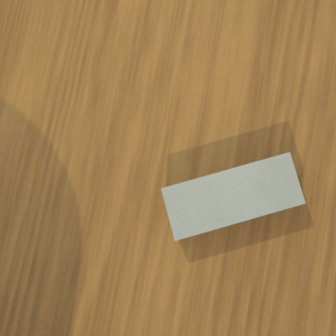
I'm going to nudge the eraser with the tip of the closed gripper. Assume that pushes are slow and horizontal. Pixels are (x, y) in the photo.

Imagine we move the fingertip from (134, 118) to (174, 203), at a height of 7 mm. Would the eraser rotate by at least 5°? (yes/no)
yes
